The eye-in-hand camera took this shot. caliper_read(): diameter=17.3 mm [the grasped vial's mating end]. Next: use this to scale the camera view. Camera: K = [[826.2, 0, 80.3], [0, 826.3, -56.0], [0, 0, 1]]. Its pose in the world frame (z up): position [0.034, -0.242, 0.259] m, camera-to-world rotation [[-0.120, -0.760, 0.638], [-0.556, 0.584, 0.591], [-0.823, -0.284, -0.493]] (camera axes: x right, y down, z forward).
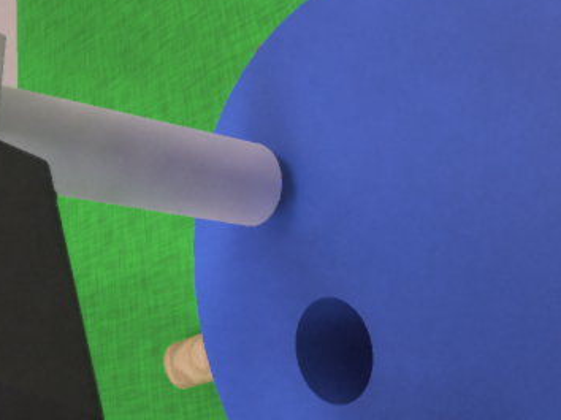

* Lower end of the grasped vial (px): (254, 184)
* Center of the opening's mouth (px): (332, 349)
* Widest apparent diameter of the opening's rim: 109 px
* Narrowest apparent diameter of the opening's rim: 76 px
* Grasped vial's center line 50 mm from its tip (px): (61, 146)
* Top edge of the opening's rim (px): (333, 297)
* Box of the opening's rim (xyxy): [295, 297, 373, 405]
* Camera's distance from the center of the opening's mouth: 17.9 cm
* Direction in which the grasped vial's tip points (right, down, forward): [0.82, 0.28, 0.49]
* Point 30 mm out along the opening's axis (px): (213, 342)
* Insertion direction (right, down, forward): [0.82, 0.28, 0.49]
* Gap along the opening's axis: 3.5 mm
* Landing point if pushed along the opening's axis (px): (266, 186)

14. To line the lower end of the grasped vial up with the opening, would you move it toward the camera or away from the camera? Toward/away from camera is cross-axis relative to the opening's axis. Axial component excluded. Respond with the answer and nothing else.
Toward

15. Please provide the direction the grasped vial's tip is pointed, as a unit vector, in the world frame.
[0.00, 0.00, -1.00]

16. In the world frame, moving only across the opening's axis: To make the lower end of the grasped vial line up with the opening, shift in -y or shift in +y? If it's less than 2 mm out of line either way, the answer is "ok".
-y

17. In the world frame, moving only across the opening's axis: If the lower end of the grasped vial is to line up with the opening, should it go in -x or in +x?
-x

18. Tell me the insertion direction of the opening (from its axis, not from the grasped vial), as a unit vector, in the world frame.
[0.00, 0.00, -1.00]
